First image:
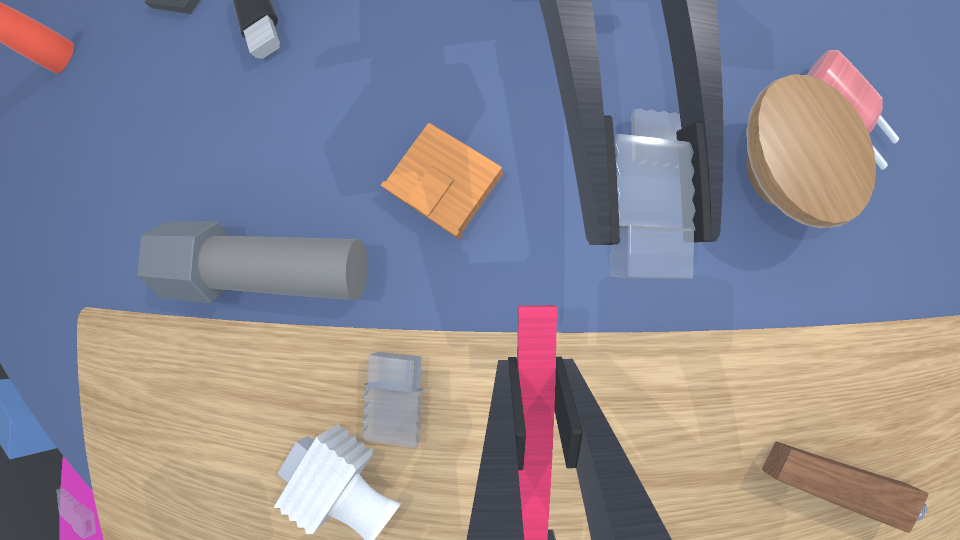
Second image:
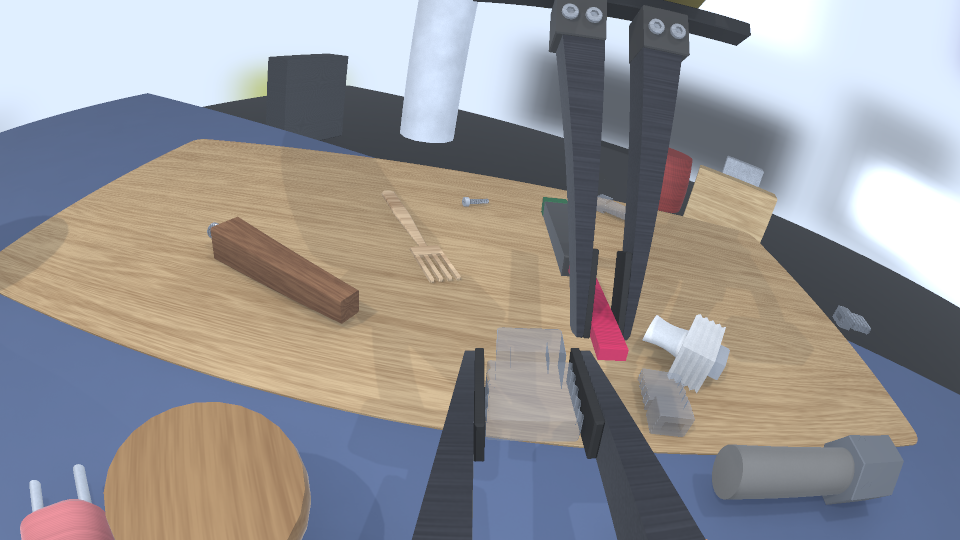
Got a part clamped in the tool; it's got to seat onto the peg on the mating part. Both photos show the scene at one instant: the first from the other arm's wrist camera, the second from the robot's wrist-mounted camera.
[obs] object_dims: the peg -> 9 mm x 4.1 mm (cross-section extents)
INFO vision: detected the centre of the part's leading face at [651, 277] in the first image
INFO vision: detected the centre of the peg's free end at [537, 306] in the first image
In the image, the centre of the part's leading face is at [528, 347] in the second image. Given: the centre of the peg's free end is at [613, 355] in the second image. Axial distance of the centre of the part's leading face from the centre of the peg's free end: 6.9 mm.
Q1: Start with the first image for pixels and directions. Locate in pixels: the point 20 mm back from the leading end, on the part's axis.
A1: [651, 192]
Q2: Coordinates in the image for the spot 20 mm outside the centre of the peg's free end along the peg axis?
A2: [537, 221]
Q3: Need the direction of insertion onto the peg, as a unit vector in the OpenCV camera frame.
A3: [0.00, 1.00, 0.02]
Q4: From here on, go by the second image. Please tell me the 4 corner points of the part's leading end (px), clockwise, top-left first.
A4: [497, 326], [562, 328], [557, 366], [495, 364]
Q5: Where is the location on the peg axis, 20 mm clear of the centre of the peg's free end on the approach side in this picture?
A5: [628, 397]
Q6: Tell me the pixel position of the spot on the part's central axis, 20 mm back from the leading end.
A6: [531, 393]
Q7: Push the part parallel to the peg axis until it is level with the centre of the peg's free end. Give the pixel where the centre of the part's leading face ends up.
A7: [527, 333]
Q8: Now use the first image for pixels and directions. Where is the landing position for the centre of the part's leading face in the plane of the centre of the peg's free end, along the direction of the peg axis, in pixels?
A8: [650, 306]
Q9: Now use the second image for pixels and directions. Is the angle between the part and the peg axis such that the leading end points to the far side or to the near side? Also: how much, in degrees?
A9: 1° to the far side
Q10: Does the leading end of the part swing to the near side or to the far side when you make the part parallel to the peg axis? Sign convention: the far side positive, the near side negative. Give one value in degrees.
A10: -1
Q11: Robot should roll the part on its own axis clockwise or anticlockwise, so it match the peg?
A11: clockwise
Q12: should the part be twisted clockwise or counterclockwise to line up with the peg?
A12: clockwise
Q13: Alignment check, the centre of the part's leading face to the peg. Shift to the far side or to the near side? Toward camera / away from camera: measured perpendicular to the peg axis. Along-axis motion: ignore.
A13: Far side
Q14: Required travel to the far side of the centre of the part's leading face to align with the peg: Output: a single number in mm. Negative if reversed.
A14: 15
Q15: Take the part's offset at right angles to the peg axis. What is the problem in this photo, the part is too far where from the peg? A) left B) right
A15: A
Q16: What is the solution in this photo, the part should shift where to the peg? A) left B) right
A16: B
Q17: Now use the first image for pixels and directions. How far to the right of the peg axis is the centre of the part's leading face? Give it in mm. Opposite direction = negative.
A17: 27
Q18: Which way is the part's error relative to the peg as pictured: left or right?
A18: Right
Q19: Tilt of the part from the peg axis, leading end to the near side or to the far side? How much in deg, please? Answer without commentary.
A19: 0°
